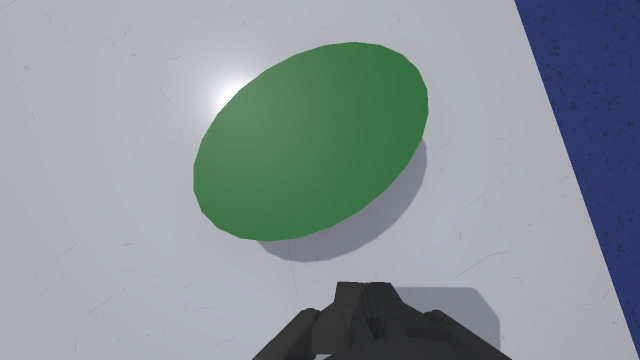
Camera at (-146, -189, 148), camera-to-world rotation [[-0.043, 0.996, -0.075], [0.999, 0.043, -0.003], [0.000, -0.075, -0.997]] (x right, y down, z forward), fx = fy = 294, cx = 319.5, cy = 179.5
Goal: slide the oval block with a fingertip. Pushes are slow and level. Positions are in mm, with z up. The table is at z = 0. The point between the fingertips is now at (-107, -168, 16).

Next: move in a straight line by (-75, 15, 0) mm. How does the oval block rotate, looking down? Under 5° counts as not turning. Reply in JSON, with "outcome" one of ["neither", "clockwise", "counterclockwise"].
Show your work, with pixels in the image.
The push goes from (363, 293) to (401, 127).
In the image, it goes mostly up.
The center of mass is at (313, 149).
The push's line passes right of the center of mass.
Pushing up, right of the center of mass, turns it counterclockwise.
Answer: {"outcome": "counterclockwise"}

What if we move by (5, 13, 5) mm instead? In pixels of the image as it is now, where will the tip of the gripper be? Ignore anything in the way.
(395, 312)

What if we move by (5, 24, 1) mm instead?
(419, 308)

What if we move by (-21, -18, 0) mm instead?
(323, 242)

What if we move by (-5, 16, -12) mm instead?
(392, 276)

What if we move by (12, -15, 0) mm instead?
(327, 319)

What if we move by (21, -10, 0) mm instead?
(339, 342)
